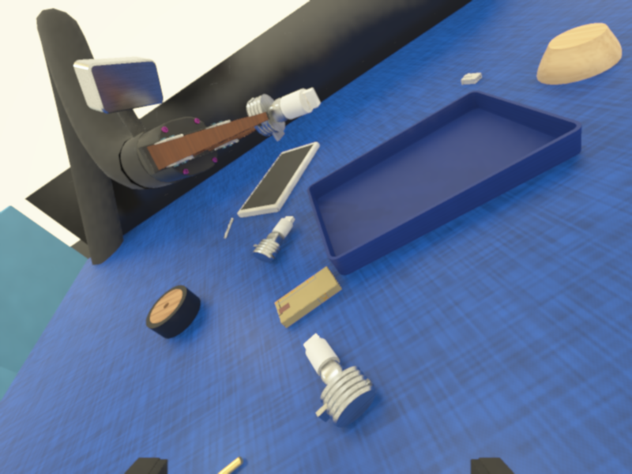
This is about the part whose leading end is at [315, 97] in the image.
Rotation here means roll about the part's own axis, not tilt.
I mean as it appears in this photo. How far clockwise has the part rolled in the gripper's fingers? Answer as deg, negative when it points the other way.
-19
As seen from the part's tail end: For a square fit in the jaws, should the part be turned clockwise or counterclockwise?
counterclockwise
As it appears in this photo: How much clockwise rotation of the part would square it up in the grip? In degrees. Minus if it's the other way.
19
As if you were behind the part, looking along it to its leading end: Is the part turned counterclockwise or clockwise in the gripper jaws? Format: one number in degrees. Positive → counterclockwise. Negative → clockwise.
-19
